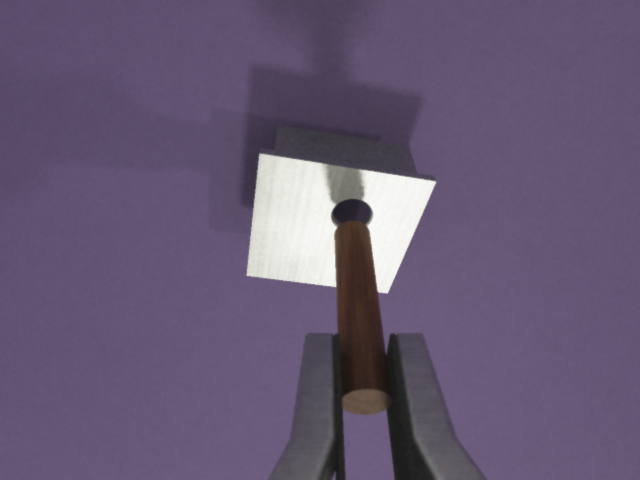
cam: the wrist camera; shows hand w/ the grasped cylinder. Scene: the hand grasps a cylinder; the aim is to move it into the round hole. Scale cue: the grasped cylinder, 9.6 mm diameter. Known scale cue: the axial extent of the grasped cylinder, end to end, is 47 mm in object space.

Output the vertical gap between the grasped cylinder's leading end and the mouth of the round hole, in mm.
9.0 mm
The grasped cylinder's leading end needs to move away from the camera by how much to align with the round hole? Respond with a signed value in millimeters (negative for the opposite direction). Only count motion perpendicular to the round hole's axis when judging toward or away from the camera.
0.9
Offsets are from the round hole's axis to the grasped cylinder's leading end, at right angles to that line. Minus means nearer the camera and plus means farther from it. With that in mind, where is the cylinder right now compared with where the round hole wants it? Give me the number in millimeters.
-0.9 mm
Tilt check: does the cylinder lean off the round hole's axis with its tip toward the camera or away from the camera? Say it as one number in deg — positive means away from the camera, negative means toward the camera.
0
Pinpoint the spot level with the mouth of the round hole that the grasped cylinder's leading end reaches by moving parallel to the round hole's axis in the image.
(350, 213)
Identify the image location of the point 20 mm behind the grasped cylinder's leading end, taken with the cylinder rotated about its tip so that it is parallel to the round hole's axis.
(356, 291)
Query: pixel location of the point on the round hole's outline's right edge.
(371, 214)
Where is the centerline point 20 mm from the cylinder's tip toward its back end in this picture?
(356, 291)
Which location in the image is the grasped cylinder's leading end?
(352, 234)
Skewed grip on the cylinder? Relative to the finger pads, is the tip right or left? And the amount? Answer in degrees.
0°
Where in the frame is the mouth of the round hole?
(351, 215)
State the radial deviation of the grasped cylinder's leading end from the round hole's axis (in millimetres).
1.0 mm
